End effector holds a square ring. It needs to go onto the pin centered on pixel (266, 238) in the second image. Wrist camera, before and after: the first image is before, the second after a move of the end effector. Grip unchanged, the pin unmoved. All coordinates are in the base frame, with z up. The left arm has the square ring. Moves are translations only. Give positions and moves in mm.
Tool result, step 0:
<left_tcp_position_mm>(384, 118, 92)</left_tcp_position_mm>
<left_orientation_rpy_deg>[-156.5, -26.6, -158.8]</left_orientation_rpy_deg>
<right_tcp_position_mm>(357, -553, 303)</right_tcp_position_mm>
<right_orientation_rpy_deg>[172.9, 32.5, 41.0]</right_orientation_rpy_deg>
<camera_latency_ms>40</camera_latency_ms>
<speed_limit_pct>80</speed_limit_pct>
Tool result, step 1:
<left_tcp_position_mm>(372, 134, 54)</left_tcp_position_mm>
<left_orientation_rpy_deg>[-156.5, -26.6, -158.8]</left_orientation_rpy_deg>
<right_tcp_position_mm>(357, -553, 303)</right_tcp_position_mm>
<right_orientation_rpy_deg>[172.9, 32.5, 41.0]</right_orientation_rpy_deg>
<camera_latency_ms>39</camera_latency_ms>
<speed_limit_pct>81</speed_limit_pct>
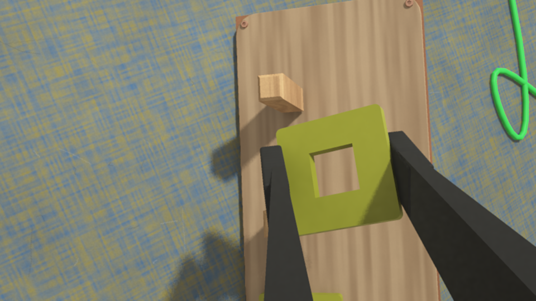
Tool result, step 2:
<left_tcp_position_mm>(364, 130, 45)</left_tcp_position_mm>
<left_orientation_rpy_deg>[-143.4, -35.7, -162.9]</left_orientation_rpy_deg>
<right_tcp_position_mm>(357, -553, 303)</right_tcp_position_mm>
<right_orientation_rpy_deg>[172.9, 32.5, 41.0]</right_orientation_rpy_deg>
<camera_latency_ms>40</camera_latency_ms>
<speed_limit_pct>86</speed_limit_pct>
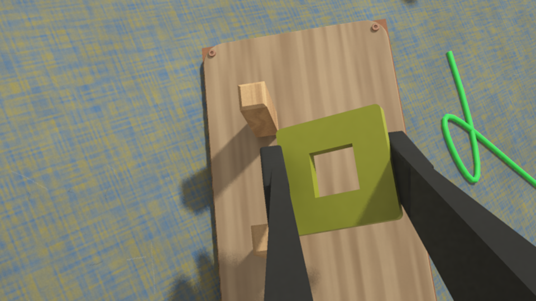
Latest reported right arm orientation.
[172.9, 32.5, 41.0]

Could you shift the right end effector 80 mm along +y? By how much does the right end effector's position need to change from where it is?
(0, 80, 0)
